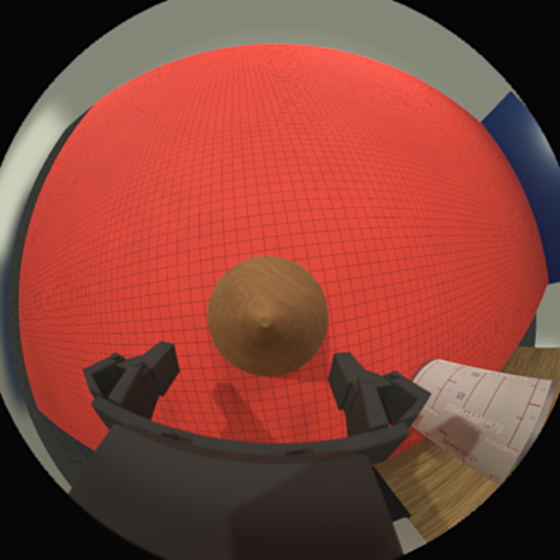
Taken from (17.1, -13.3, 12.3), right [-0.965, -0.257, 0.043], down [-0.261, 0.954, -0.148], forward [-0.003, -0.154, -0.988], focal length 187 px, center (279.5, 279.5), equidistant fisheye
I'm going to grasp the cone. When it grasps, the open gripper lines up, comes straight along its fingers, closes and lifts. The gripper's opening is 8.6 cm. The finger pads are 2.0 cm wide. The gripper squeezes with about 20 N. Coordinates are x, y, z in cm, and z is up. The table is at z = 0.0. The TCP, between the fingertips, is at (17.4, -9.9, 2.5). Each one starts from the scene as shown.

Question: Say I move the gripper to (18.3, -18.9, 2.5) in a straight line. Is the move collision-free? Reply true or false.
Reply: true

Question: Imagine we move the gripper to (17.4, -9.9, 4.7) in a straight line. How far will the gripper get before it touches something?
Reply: All the way
